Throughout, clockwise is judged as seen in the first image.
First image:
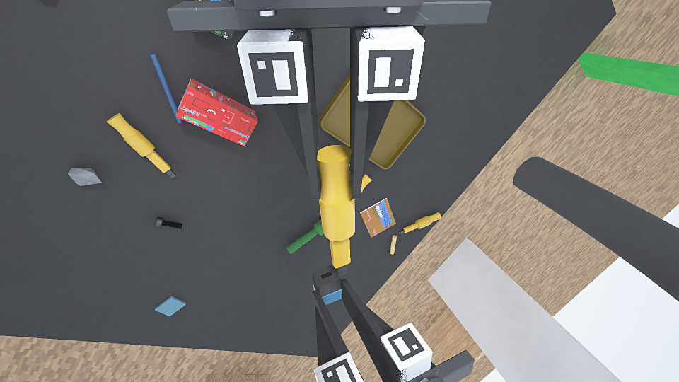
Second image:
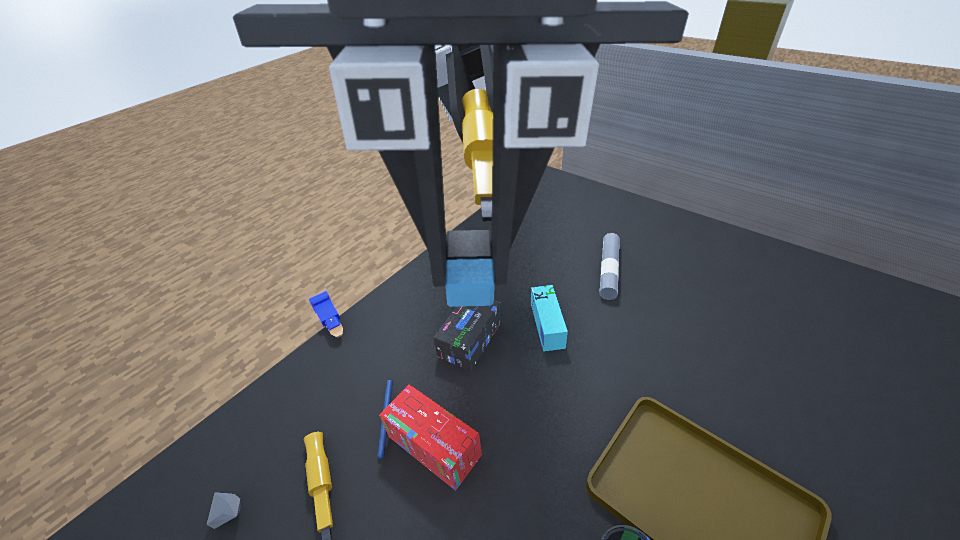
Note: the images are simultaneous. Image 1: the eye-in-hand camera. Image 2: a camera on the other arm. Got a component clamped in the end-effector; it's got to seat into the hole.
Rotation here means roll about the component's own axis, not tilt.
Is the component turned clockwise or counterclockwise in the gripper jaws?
Counterclockwise
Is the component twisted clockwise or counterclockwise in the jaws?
Counterclockwise
